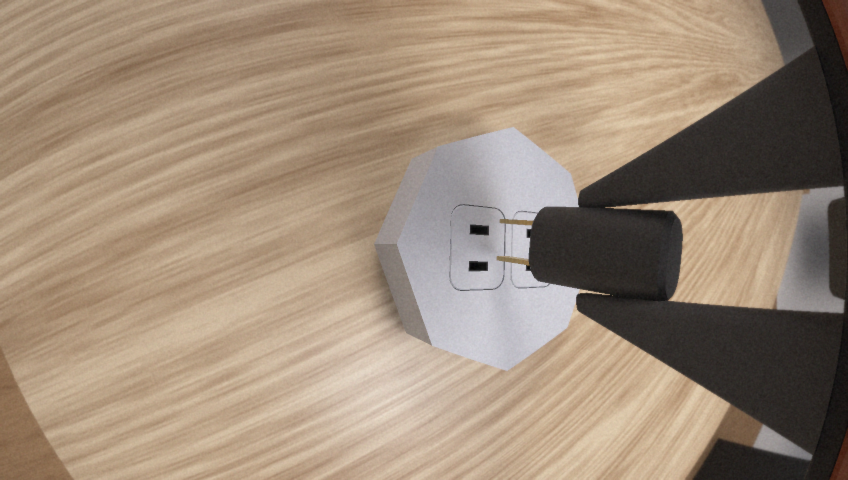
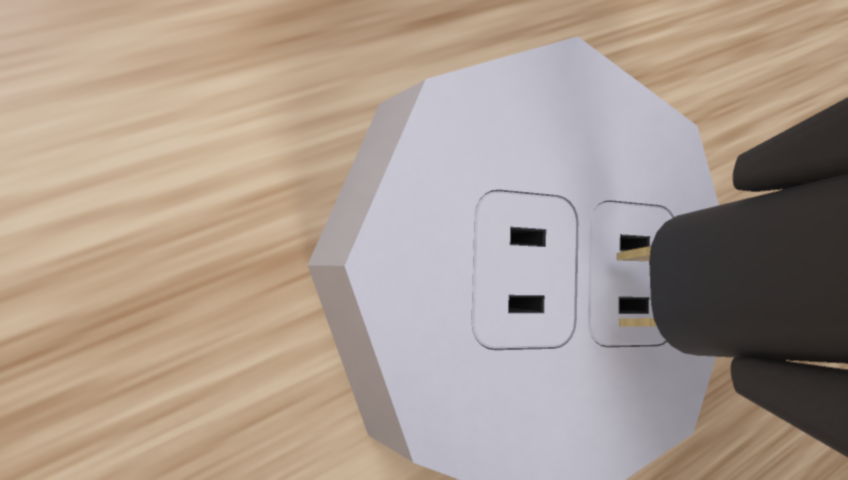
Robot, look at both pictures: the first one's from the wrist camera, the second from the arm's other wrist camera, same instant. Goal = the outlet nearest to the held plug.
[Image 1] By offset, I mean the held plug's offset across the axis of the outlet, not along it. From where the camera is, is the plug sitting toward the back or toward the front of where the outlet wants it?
back

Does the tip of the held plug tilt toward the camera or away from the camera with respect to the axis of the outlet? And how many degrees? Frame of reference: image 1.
toward, 9°

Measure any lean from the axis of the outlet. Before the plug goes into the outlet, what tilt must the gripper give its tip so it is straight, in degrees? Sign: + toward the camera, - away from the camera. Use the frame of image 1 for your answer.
-9°

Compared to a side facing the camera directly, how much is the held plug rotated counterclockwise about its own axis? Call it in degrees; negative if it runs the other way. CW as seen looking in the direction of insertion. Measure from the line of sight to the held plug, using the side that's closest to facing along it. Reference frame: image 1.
2

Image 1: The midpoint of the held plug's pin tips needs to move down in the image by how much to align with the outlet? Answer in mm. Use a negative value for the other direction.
2.8

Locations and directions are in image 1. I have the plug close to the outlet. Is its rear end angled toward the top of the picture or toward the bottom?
Bottom

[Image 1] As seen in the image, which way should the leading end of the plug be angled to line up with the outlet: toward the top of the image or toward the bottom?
bottom

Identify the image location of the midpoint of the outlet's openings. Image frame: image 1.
[479, 248]

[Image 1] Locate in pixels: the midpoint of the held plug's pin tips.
[503, 239]

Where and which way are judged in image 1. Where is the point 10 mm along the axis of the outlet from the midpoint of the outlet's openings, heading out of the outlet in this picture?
[496, 248]

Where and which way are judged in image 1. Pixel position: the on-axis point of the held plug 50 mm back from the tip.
[639, 254]

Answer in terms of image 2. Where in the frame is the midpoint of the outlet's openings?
[634, 274]

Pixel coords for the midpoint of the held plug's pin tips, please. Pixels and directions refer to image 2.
[630, 289]

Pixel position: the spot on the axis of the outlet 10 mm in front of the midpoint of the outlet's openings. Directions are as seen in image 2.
[671, 275]

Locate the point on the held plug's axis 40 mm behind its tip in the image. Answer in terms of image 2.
[796, 274]

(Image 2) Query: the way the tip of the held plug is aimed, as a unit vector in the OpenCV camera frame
[-0.29, 0.12, 0.95]

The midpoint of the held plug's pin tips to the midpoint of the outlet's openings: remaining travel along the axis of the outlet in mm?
5.7 mm

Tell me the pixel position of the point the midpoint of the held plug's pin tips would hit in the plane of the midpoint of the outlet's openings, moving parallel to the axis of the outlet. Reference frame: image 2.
[610, 288]

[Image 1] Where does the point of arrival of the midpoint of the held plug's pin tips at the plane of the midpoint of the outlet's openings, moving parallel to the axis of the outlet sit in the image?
[493, 240]

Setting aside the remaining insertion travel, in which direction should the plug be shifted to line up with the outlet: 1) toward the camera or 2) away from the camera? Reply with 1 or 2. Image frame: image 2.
2

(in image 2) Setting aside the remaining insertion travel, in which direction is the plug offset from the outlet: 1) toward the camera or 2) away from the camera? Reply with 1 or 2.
1
